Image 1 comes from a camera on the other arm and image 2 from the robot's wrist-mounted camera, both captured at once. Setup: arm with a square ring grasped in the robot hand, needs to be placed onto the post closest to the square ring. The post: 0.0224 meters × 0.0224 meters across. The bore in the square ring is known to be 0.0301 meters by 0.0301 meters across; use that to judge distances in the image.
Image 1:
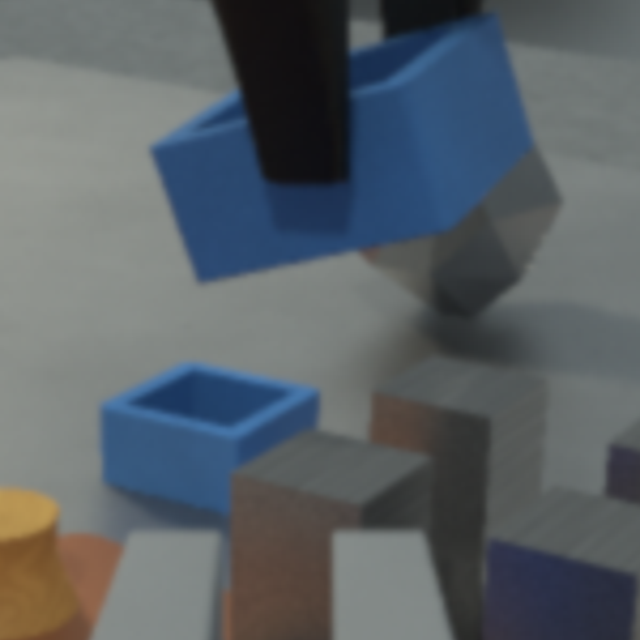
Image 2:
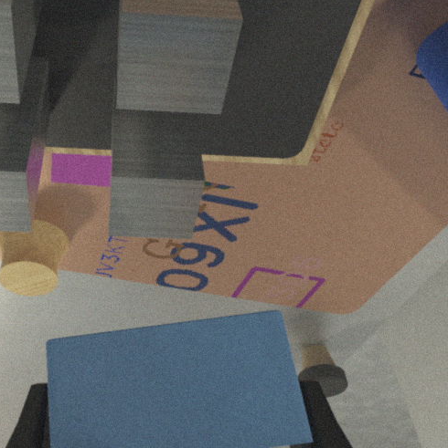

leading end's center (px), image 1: (369,212)
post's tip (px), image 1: (333,464)
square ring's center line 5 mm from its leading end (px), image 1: (359,179)
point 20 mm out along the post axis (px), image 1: (336,338)
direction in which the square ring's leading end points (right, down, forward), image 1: [0.31, 0.89, 0.34]
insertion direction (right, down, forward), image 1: [-0.02, 0.92, 0.39]
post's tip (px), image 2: (154,209)
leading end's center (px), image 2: (163,344)
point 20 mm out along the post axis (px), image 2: (156,275)
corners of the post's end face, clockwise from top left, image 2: (111,176), (205,180), (191,239), (108,235)
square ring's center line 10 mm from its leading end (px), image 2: (170,399)
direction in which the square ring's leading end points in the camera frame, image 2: [-0.11, -0.88, 0.45]
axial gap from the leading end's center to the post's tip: 39.8 mm
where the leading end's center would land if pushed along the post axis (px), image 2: (156,196)
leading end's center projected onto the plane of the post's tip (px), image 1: (362,471)
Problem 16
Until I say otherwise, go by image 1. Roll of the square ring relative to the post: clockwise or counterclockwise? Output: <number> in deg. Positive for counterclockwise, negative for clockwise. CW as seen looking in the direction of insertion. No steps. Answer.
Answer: +8
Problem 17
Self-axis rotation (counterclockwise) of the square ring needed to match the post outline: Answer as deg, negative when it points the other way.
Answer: -8
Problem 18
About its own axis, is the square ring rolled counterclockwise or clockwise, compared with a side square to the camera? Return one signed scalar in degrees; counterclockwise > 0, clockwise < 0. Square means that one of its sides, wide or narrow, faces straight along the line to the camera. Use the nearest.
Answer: -26
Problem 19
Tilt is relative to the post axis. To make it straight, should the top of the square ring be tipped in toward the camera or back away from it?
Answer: It should be tipped 2 degrees in toward the camera.
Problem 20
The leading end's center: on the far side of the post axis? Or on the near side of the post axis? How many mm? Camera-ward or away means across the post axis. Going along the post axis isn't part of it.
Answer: 2.5 mm to the near side
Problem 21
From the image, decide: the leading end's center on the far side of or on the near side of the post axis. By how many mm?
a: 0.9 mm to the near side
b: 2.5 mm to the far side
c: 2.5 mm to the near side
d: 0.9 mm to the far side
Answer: c
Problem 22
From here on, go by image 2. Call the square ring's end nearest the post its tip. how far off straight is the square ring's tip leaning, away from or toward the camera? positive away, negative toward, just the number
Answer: -19°
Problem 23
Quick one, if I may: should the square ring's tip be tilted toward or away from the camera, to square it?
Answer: Away
